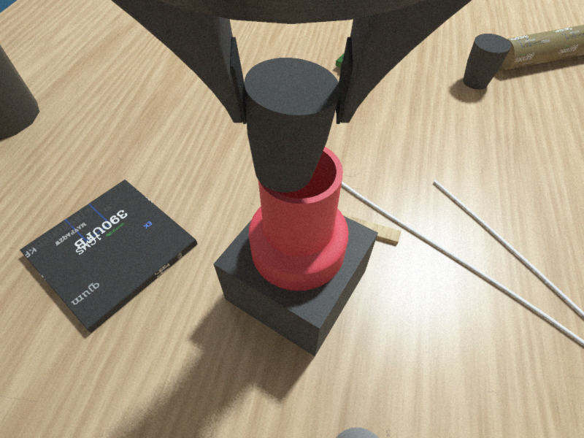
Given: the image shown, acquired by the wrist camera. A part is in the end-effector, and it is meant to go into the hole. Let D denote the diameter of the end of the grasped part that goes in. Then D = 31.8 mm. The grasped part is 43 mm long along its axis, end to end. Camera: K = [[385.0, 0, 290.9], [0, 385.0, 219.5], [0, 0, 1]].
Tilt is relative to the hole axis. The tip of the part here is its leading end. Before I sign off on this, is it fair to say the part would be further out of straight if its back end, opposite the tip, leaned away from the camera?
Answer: Yes

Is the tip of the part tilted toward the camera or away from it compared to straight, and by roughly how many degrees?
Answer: Toward the camera, 2°

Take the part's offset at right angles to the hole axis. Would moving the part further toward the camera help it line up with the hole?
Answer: No

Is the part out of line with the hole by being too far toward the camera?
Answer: Yes

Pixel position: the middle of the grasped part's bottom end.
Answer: (283, 170)

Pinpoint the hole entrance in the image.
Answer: (300, 170)

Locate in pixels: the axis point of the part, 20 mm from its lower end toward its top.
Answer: (287, 135)

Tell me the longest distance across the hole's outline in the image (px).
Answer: 72

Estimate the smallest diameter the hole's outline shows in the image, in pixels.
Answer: 54

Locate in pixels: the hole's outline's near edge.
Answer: (300, 198)

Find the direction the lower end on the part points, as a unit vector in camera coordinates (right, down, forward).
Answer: [-0.09, 0.60, 0.80]

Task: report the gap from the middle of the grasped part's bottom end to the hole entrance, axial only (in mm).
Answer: 3

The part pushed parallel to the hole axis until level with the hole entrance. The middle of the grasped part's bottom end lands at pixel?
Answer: (283, 175)

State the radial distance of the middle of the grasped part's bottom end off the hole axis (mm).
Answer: 8
